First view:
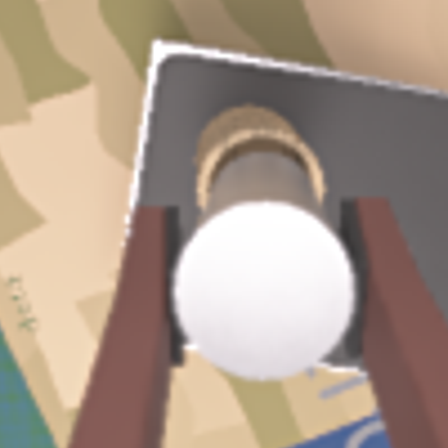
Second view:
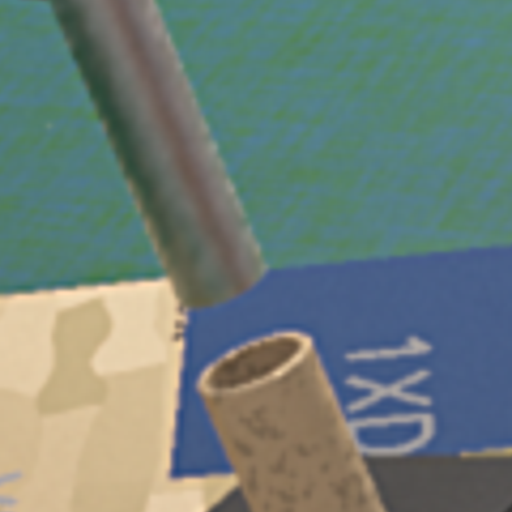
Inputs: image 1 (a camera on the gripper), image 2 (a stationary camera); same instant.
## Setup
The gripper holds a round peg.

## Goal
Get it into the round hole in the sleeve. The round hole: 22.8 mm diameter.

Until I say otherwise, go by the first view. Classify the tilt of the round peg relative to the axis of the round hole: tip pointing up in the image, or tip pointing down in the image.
down
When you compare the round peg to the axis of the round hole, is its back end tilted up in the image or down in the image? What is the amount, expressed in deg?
3.5° up
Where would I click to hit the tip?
x=263, y=204
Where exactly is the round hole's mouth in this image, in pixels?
x=261, y=190
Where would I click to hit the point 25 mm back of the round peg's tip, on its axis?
x=263, y=219
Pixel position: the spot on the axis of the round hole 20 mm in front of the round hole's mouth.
x=267, y=206
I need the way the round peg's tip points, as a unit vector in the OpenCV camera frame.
[0.07, -0.19, 0.98]
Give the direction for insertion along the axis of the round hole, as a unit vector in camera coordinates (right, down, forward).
[0.00, -0.25, 0.97]
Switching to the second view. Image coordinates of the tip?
x=221, y=283
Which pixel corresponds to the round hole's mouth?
x=253, y=362
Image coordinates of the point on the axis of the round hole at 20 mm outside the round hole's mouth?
x=217, y=280
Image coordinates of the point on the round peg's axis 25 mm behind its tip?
x=178, y=181
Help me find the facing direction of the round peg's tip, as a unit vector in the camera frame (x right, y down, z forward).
[0.38, 0.91, 0.16]
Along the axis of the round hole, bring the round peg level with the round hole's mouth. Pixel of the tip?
x=256, y=362
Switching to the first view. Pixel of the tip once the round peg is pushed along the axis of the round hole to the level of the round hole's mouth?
x=257, y=189
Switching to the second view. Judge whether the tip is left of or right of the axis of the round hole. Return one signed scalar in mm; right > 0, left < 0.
0.5
